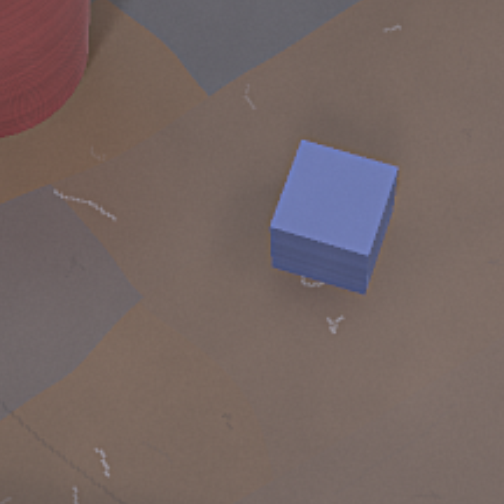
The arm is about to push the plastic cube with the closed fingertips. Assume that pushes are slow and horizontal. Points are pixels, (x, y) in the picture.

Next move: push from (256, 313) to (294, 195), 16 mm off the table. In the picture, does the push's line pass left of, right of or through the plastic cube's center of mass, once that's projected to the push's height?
Left of it

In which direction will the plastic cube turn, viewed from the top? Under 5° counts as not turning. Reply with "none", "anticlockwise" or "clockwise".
clockwise
